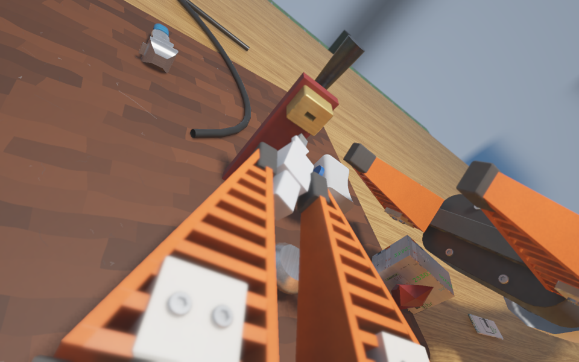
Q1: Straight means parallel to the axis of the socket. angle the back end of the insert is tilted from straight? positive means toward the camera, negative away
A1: +10°
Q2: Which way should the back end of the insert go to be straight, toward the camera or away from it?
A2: Away from the camera, by 10°.
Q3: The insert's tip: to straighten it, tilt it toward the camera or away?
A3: Toward, by 10°.
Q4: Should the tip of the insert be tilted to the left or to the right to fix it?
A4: The tip should be tilted to the left.
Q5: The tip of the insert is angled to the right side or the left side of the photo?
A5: It is angled to the right side.
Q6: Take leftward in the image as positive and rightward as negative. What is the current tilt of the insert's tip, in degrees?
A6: -10°
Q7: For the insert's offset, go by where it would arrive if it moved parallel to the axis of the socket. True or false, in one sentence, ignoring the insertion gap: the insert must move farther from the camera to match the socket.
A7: False, it must not move farther from the camera.
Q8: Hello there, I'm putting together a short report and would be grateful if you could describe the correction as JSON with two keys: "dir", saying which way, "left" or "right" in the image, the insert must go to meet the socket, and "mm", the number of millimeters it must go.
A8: {"dir": "right", "mm": 4.8}
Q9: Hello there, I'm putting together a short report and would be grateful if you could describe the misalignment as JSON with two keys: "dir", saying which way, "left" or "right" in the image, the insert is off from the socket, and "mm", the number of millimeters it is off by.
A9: {"dir": "left", "mm": 4.8}
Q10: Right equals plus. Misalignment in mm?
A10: -4.8 mm
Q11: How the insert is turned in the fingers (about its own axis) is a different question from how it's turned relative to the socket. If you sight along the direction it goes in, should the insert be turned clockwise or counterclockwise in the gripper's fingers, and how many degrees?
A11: Counterclockwise, 15 degrees
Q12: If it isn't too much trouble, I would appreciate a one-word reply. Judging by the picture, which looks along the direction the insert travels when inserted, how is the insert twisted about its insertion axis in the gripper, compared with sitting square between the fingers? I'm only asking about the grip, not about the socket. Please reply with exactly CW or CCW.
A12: CW
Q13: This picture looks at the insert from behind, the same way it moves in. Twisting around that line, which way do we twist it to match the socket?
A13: Counterclockwise.
